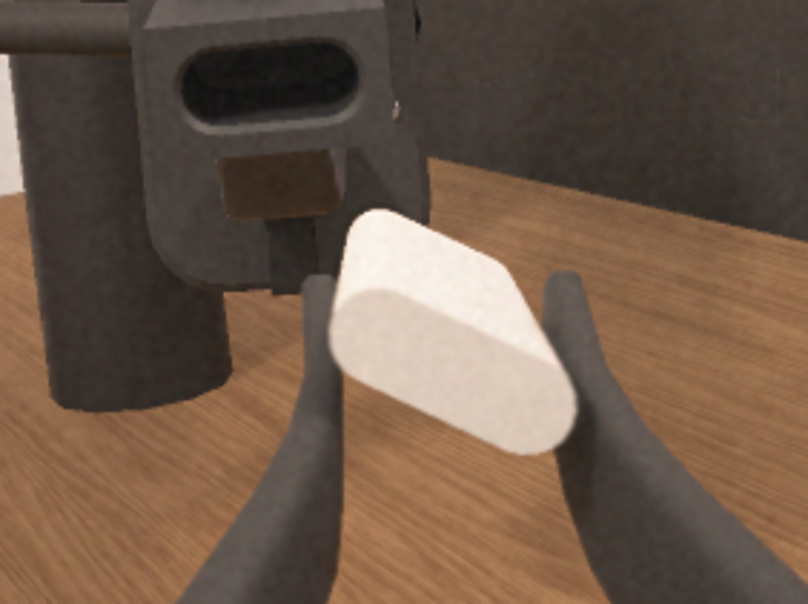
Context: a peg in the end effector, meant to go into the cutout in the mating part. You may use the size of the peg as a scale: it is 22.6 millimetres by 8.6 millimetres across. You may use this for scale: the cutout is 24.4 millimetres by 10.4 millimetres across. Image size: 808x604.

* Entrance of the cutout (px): (270, 86)
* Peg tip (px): (430, 266)
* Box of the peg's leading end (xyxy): [347, 210, 513, 322]
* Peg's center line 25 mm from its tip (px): (435, 290)
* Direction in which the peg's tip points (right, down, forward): [0.08, 0.02, 1.00]
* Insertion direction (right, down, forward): [0.03, -0.14, 0.99]

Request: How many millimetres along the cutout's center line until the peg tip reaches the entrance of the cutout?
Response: Unclear from nearly end-on: about 3 to 30 mm. A look from the side would settle it.
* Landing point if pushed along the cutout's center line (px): (421, 233)
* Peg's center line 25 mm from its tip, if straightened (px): (445, 326)

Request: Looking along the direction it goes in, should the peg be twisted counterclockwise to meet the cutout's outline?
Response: Yes.

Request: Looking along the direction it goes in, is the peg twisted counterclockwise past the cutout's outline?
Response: No.

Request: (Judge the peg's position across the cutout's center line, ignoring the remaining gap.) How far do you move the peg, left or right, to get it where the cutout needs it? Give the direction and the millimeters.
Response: 20.8 mm left

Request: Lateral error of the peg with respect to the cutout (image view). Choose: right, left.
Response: Right

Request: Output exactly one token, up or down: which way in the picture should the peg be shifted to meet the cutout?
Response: up

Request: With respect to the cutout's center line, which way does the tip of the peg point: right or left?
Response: Right

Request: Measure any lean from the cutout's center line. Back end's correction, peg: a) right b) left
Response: a

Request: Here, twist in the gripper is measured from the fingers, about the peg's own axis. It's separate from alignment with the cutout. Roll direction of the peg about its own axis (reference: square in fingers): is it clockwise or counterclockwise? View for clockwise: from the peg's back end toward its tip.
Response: Clockwise

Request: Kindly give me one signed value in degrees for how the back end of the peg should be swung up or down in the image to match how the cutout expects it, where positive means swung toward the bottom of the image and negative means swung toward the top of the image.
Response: +10°

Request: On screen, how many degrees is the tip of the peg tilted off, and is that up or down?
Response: 10°, down
